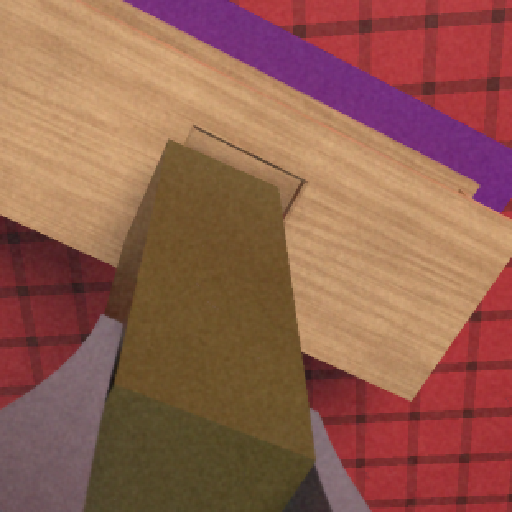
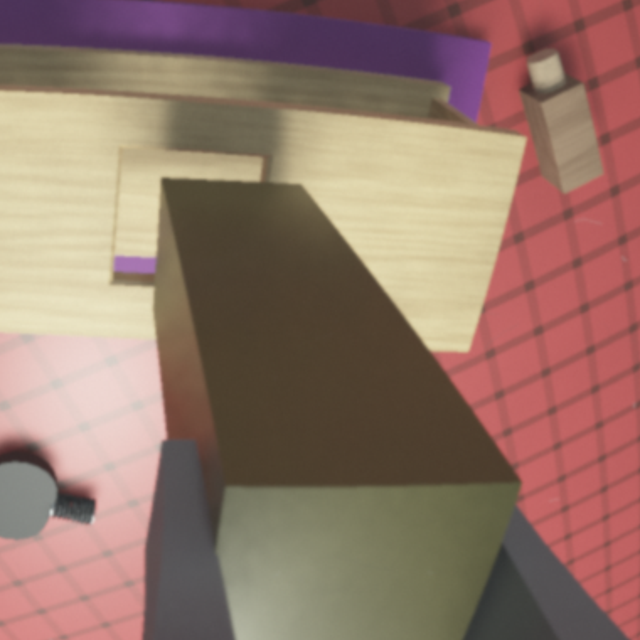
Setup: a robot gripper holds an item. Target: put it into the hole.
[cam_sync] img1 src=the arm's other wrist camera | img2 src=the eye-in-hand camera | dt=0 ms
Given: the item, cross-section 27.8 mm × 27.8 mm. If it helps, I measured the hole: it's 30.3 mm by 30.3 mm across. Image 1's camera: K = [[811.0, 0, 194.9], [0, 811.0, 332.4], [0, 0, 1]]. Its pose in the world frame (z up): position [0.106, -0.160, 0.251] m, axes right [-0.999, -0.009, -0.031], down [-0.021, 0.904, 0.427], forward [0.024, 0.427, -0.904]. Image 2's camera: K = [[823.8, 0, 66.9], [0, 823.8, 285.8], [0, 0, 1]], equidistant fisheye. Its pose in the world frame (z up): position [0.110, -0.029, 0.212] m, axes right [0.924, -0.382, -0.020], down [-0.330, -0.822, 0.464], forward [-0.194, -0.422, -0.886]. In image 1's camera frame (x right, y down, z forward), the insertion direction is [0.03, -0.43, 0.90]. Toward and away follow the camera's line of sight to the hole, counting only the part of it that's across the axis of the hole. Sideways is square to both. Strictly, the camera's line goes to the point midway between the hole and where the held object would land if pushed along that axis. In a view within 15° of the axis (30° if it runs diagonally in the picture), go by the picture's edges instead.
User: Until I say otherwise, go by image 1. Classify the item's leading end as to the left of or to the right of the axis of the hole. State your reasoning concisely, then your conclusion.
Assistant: Tip at (199, 214), hole at (222, 210)
Gap along the axis ≈ 12.2 mm
Pushed straight in, it lands at (201, 200)
Its miss has a component of 22.0 px to the left
Scale that way ≈ 3.98 px/mm
Offset = 22.0 / 3.98 = 5.5 mm
Final answer: Left

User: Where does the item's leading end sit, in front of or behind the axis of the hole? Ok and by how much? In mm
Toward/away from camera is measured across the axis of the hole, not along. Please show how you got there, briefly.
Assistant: Image 1: tip at (199, 214), hole at (222, 210)
Image 2: tip at (226, 247), hole at (189, 221)
Let g be the gap along the axis, d the offset away from image 1's camera, and s the offset to the right in image 1
s ≈ -5.5 mm
In image 1 it looks 1.0 mm out along the axis: 0.29 g + 0.96 d + 0.04 s = 1.0
In image 2 it looks 7.0 mm out along the axis: 0.41 g - 0.91 d + 0.04 s = 7.0
Solving: g = 12.2 mm, d = -2.4 mm
Final answer: In front, 2.4 mm

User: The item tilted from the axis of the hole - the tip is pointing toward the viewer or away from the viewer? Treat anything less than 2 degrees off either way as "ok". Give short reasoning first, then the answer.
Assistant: If it were straight, the item would be seen about 17° from end-on
It's seen about 22° from end-on
Its rear end leans 22 - 17 = 5° away from the viewer, so its tip points toward the viewer
Final answer: Toward

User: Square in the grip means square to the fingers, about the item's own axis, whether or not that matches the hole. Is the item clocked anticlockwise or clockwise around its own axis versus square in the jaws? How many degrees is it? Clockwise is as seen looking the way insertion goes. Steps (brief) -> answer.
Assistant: Across its tip, its midline runs from (145, 191) to (252, 237)
Square in the fingers, that would run from (146, 190) to (251, 238)
So it's rolled about 2° anticlockwise
Final answer: Anticlockwise, 2 degrees
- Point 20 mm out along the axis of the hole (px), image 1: (222, 235)
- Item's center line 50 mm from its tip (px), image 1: (190, 319)
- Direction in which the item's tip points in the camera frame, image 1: [0.04, -0.51, 0.86]
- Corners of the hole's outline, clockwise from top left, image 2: (123, 148), (269, 159), (248, 288), (112, 281)
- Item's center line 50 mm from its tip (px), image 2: (270, 366)
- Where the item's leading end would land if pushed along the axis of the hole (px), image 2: (217, 223)

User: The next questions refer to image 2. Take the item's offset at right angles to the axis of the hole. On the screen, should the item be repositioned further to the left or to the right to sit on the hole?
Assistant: It should be repositioned further to the left.
